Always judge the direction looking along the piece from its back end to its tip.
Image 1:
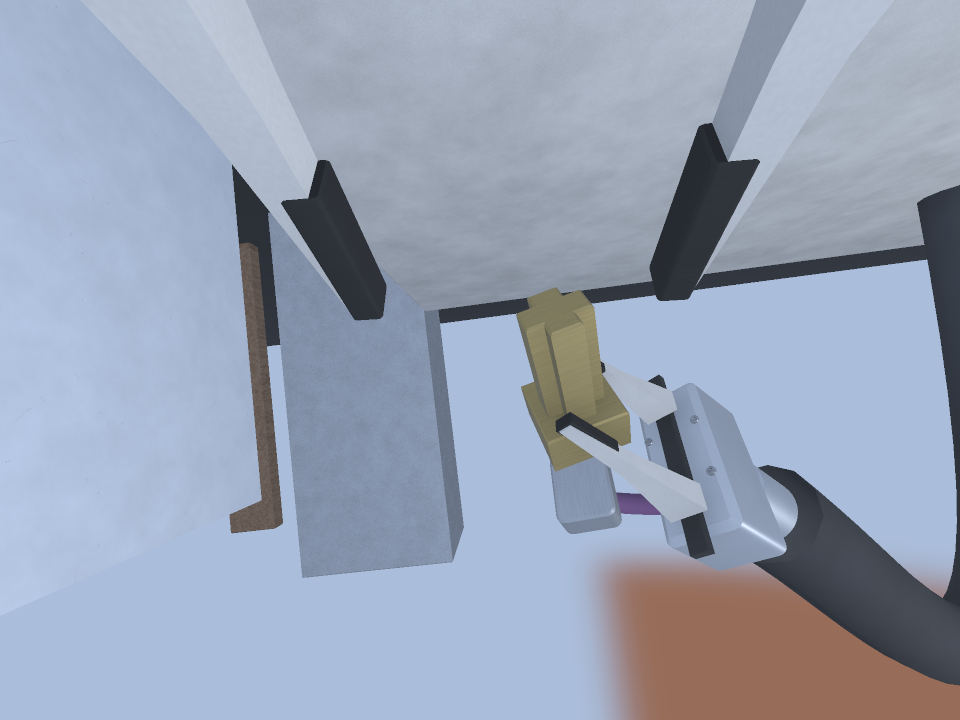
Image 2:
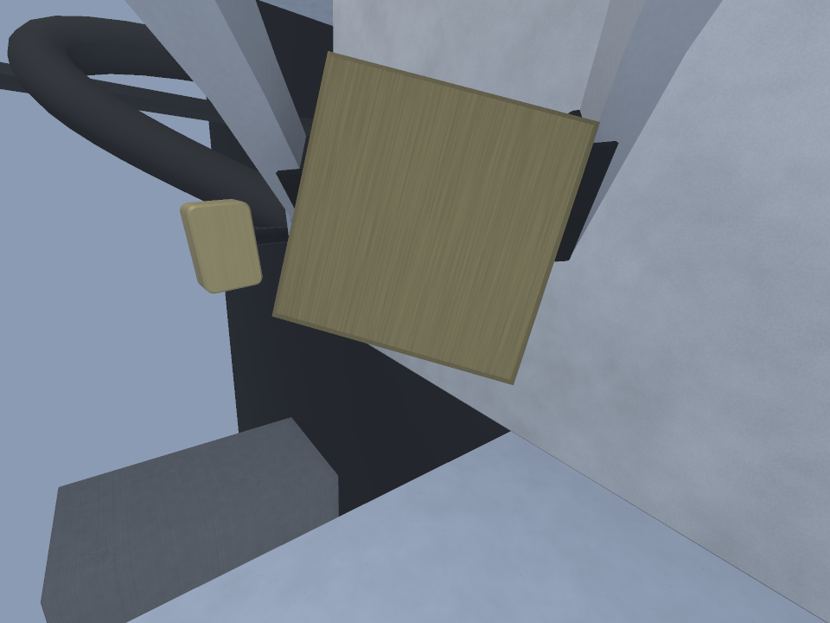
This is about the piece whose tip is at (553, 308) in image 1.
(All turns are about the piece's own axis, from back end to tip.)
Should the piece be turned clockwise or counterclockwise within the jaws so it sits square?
counterclockwise
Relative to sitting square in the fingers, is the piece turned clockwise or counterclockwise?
clockwise
